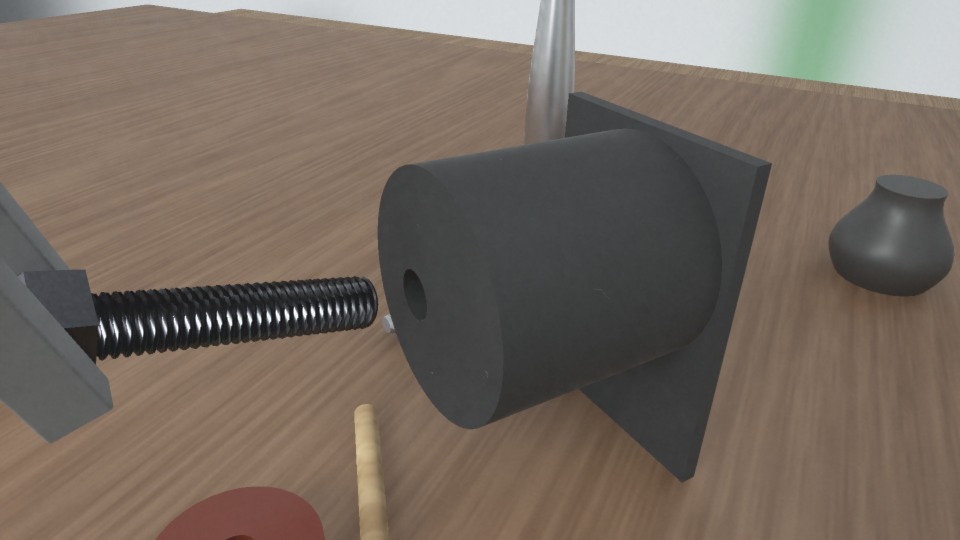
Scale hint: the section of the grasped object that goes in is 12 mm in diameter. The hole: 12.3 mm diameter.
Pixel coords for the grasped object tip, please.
[364, 302]
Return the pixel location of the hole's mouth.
[414, 295]
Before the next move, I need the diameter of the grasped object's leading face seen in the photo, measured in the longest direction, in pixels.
51 px
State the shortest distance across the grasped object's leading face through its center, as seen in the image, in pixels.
28 px
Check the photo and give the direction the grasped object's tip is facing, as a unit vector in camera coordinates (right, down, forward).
[0.72, -0.05, 0.69]
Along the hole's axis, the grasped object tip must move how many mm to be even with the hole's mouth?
11 mm
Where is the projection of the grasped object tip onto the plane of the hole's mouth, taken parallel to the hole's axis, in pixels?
[407, 290]
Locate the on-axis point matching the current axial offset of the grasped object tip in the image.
[370, 307]
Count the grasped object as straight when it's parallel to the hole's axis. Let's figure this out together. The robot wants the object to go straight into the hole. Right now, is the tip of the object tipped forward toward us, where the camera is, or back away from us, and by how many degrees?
Back away from us, 16 degrees.
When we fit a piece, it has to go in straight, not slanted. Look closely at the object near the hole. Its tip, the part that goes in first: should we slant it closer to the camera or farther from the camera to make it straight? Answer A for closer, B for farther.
A
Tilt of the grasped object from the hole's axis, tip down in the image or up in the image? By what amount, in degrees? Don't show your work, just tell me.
down, 8 degrees
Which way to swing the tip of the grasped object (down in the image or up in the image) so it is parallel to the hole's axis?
up
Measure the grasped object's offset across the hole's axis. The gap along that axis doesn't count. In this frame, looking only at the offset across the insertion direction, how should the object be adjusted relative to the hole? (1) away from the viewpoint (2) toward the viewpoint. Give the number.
2
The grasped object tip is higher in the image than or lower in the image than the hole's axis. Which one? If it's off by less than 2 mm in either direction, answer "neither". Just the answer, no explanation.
neither
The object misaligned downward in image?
No
